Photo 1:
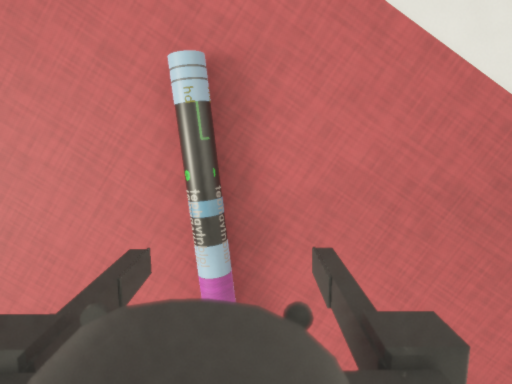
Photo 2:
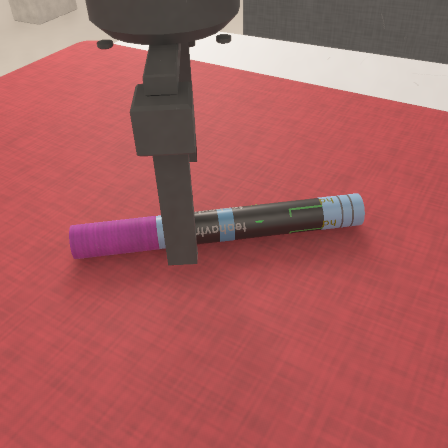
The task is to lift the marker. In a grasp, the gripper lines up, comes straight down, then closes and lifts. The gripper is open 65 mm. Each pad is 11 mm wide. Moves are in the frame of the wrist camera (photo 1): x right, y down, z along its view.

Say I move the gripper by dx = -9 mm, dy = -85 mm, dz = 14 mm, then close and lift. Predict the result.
It's held firmly, and lifts cleanly.

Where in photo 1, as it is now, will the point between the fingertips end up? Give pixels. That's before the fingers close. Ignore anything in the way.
(212, 62)
